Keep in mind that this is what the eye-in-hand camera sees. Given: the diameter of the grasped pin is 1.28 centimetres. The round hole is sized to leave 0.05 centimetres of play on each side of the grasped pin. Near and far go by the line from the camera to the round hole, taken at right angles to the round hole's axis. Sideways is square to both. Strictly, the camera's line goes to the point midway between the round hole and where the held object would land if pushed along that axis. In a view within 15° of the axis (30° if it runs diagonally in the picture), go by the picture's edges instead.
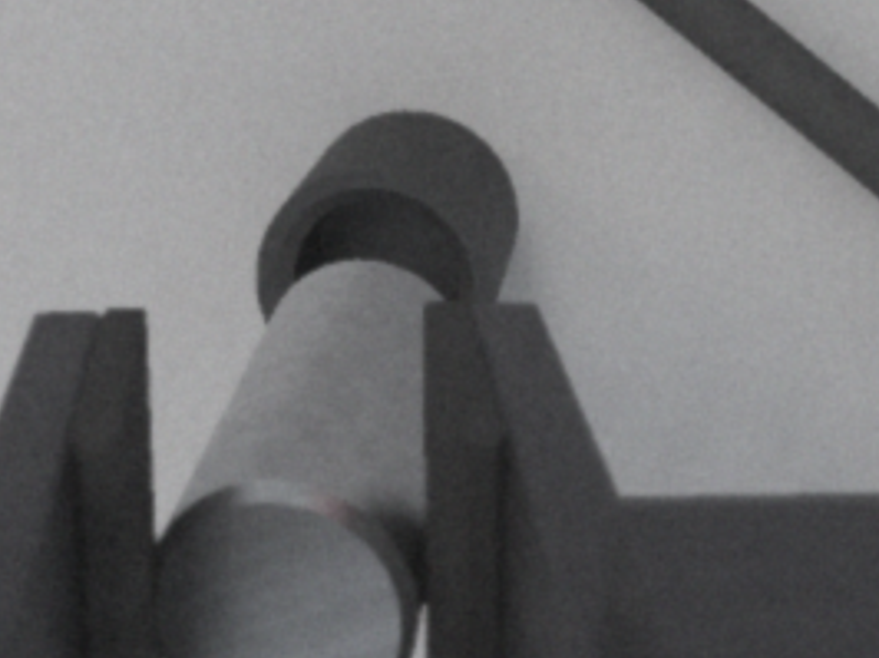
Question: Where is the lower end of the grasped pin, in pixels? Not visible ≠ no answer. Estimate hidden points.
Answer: (366, 352)
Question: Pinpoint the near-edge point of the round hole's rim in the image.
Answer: (409, 214)
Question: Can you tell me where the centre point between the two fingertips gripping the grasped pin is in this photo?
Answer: (289, 514)
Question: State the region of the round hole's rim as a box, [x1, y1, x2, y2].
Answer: [290, 204, 456, 365]
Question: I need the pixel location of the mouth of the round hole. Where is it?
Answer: (373, 285)
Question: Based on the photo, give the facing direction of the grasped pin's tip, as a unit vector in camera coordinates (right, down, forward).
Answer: [0.19, -0.21, 0.96]
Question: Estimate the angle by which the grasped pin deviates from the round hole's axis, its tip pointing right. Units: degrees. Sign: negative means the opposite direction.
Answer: -2.7
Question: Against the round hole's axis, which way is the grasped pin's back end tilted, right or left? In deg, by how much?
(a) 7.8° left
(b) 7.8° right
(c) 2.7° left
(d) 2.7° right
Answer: d
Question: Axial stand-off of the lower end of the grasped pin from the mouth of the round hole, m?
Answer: 0.0320 m
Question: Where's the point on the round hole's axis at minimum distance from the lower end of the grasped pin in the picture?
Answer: (292, 437)
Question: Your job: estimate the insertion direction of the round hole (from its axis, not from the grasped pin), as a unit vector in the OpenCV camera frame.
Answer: [0.24, -0.22, 0.95]
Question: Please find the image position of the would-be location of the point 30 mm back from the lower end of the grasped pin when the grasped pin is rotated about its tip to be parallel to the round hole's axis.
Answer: (262, 564)
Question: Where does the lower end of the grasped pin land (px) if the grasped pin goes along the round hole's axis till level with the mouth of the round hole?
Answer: (433, 216)
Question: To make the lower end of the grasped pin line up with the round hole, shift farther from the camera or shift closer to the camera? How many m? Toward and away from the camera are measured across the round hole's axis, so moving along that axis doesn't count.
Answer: Farther, 0.0076 m
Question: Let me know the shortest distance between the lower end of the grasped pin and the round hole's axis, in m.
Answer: 0.0078 m
